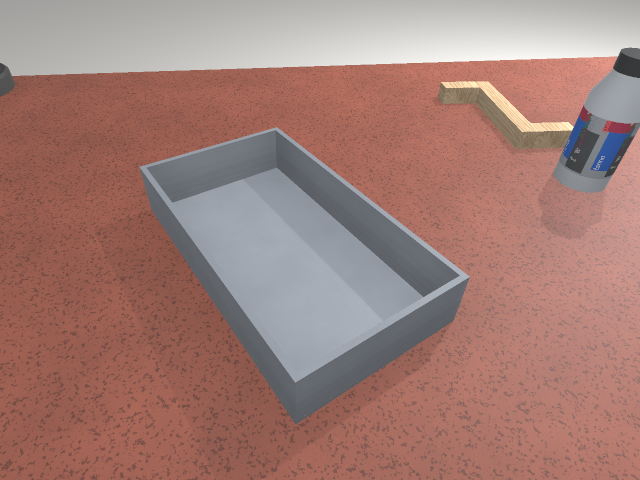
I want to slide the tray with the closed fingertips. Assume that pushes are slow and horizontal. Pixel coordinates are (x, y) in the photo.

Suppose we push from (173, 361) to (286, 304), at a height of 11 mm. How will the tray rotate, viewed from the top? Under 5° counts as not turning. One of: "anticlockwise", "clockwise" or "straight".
anticlockwise
